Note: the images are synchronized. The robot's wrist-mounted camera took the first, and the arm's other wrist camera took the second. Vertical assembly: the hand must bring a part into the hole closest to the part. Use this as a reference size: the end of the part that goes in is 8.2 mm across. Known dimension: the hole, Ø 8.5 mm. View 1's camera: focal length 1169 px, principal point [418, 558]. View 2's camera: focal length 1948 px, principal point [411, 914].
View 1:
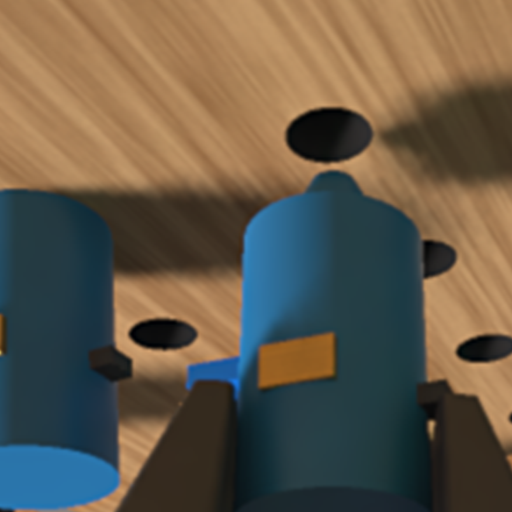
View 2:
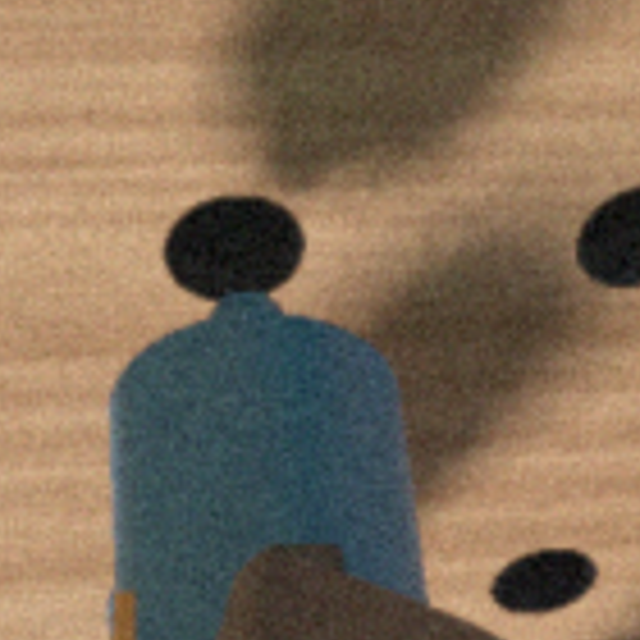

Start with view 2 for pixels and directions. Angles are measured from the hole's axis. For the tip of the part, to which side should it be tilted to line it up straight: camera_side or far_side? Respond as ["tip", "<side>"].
["tip", "far_side"]
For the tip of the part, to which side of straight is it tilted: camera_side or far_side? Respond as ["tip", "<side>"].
["tip", "camera_side"]
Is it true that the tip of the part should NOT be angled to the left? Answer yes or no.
no
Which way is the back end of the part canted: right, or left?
It's canted left.
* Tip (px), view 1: [333, 184]
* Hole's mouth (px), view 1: [329, 136]
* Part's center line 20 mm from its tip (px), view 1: [333, 372]
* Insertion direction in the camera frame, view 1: [-0.10, -0.95, 0.29]
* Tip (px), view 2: [246, 317]
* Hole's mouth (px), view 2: [234, 250]
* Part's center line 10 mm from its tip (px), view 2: [259, 457]
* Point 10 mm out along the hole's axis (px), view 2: [256, 377]
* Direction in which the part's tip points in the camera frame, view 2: [-0.10, -0.91, 0.40]
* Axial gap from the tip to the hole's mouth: 5.4 mm
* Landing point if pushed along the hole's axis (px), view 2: [235, 249]
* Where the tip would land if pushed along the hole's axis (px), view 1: [329, 136]
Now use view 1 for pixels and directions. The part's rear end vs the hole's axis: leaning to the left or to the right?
Left
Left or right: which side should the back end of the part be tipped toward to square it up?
Right
